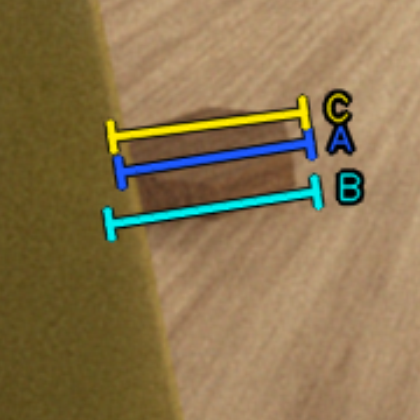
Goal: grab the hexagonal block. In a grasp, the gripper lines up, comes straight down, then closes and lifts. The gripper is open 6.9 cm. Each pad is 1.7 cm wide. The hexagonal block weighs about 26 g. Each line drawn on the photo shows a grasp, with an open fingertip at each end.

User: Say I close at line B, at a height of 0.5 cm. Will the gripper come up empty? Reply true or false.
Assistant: true
